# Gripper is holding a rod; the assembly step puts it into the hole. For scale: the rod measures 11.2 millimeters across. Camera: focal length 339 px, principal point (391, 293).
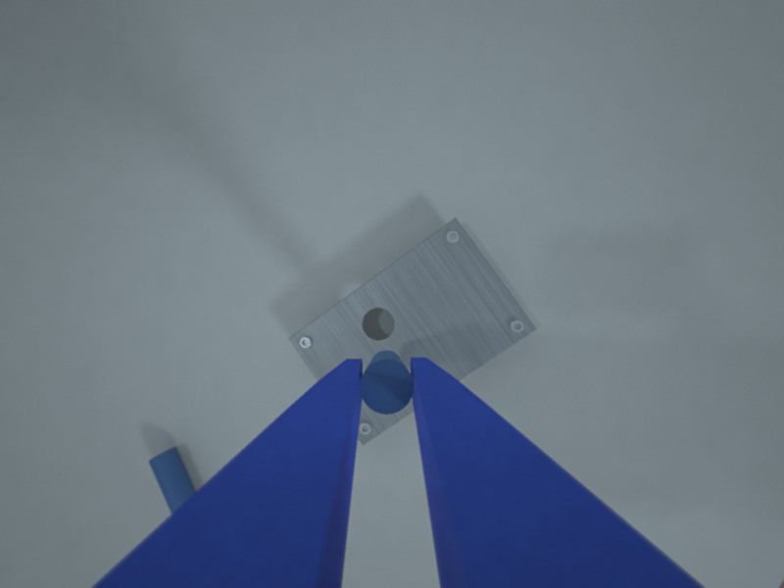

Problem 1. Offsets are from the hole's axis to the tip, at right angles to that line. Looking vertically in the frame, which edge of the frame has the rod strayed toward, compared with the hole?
The bottom edge
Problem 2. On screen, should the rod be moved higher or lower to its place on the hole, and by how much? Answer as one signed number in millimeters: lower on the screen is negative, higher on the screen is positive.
+12.1 mm
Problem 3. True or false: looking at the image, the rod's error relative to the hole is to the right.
True
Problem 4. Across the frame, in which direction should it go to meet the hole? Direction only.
left
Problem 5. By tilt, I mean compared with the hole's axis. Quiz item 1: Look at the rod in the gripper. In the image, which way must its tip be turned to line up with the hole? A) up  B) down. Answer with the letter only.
A
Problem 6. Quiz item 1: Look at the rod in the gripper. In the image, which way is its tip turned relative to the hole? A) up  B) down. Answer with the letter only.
B
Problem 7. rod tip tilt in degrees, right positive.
-6
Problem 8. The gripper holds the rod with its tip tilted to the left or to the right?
The tip is tilted to the left.
